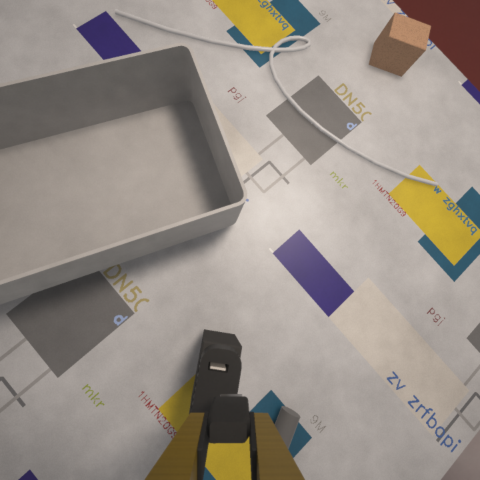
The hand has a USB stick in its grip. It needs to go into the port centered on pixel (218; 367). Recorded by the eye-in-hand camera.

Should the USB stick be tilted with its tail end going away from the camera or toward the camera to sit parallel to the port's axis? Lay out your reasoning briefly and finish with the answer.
If it were straight, the USB stick would be seen about 20° from end-on
It's seen about 16° from end-on
Its tail end leans 20 - 16 = 4° toward the camera, so its leading end points away from the camera
=> away
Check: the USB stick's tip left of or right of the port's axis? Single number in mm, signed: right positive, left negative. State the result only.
4.1
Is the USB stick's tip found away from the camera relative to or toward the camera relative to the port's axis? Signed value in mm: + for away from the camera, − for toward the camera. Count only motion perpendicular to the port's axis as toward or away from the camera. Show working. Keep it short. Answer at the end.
Leading end at (231, 398), port at (218, 367)
Gap along the axis ≈ 21.2 mm
Pushed straight in, it lands at (228, 385)
Its miss has a component of 20.0 px away from the camera
Scale that way ≈ 1.71 px/mm
Offset = 20.0 / 1.71 = 11.7 mm
=> 11.7
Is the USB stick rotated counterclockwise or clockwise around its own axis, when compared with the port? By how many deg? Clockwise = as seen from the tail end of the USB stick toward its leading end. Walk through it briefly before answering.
Across its leading end, its midline runs from (220, 398) to (242, 398)
Matched to the port, that would run from (220, 396) to (242, 400)
So it's rolled about 9° counterclockwise
=> 9° counterclockwise
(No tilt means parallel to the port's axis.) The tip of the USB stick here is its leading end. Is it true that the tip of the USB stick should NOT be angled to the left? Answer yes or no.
no
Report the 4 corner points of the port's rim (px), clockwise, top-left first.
(208, 361), (229, 364), (227, 373), (207, 370)
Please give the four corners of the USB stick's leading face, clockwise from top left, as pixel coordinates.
(220, 393), (242, 393), (242, 402), (220, 402)
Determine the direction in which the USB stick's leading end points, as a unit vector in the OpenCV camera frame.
[0.00, 0.22, 0.97]
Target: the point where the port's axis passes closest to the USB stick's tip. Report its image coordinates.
(219, 377)
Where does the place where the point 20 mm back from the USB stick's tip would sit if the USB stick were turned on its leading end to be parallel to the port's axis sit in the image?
(234, 414)
